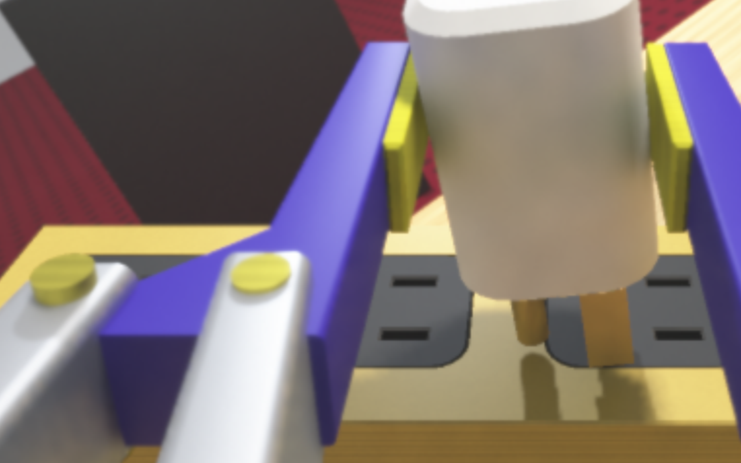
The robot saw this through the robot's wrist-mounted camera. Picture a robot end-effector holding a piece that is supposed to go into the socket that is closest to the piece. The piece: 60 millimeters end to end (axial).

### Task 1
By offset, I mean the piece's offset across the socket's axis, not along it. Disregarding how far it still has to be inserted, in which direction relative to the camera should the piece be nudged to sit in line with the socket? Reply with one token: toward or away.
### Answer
away

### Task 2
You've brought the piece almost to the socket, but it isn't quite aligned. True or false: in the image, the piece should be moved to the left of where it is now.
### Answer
False

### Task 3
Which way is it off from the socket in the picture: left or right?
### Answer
Left

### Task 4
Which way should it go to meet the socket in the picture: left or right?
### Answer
Right

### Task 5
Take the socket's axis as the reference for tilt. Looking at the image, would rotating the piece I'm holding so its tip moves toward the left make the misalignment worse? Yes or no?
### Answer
No

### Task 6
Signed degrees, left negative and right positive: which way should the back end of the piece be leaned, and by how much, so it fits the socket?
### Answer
+7°

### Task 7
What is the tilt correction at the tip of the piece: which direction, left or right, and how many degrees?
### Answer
Left, 7°

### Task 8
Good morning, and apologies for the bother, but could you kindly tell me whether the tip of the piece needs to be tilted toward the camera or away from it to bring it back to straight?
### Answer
Toward

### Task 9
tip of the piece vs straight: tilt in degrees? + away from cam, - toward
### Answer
+6°

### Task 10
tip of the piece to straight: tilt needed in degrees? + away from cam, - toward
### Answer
-6°
